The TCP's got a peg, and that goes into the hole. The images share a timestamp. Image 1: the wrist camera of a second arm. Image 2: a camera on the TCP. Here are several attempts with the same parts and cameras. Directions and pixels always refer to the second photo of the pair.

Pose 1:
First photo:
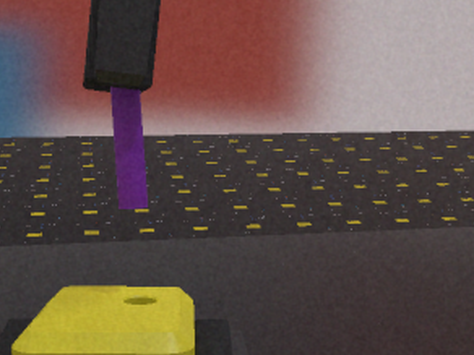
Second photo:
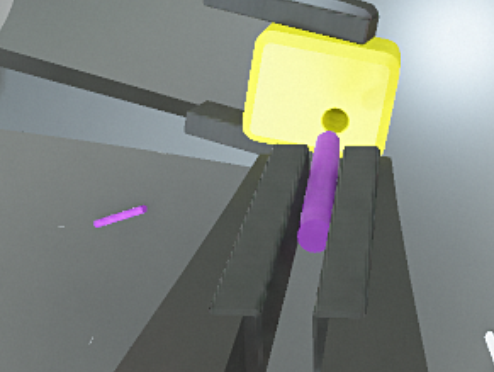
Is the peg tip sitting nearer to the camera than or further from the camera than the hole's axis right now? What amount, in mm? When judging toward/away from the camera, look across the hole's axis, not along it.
1 mm nearer
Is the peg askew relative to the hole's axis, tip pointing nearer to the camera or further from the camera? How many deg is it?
4 degrees further
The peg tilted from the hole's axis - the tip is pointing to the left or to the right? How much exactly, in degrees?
3 degrees left
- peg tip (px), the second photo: (328, 142)

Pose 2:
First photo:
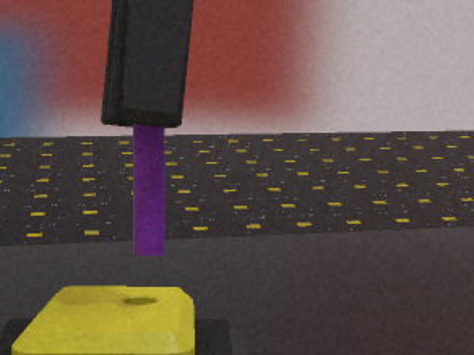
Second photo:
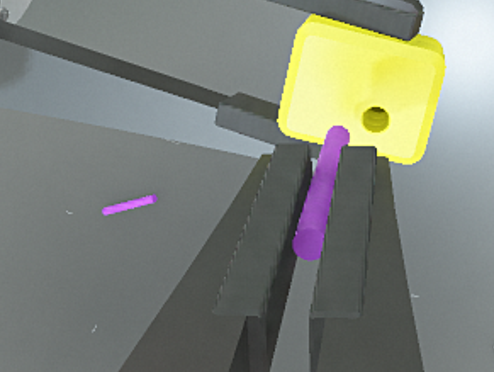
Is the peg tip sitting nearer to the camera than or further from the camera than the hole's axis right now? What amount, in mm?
2 mm further
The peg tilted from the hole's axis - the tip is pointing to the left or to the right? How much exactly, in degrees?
1 degree left
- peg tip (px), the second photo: (338, 136)

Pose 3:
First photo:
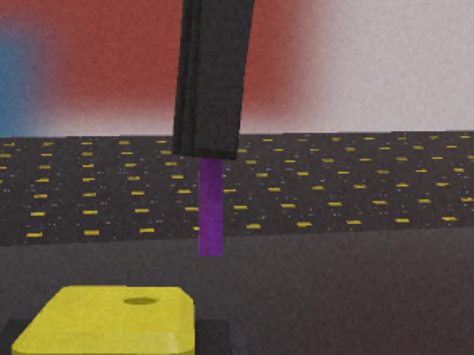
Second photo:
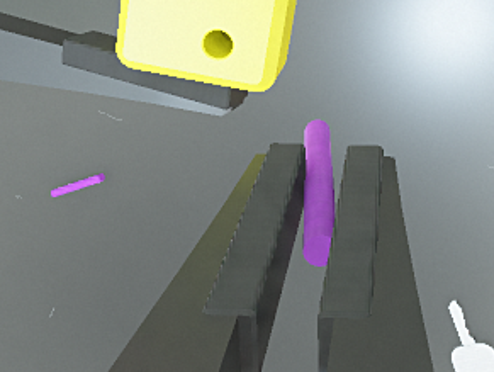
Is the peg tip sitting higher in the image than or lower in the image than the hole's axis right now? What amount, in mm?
17 mm lower
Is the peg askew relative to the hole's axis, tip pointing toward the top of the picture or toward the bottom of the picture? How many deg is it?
2 degrees up
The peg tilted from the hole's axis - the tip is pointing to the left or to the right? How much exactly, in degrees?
8 degrees left
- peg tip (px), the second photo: (317, 131)

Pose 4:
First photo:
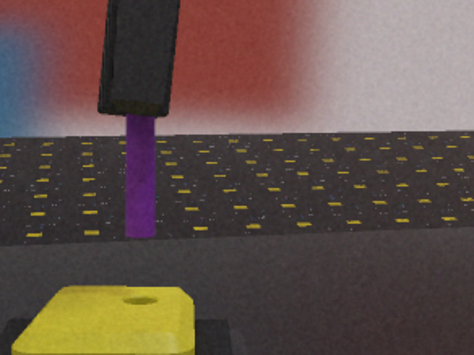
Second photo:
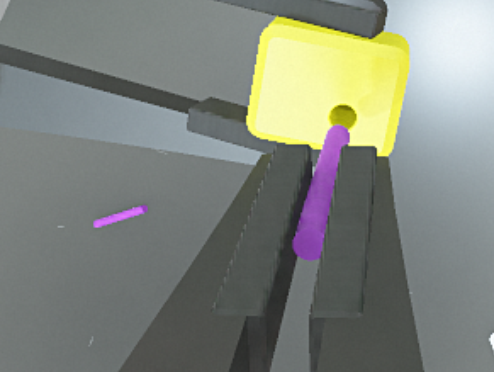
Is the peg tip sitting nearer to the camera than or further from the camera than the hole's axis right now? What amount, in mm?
0 mm
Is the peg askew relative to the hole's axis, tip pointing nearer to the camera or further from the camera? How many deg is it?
0 degrees
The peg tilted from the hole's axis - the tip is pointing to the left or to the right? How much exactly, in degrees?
0 degrees
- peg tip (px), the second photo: (338, 136)

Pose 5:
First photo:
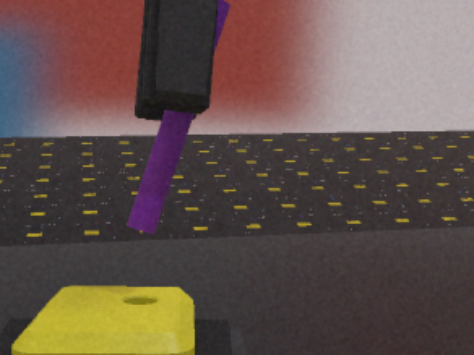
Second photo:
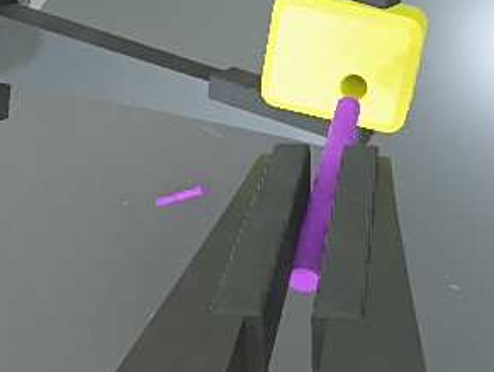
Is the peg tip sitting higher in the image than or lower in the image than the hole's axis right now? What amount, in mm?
0 mm
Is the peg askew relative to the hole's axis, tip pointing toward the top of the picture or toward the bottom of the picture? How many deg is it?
19 degrees up
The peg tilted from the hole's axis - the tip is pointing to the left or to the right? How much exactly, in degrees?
1 degree left
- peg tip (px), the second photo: (348, 106)
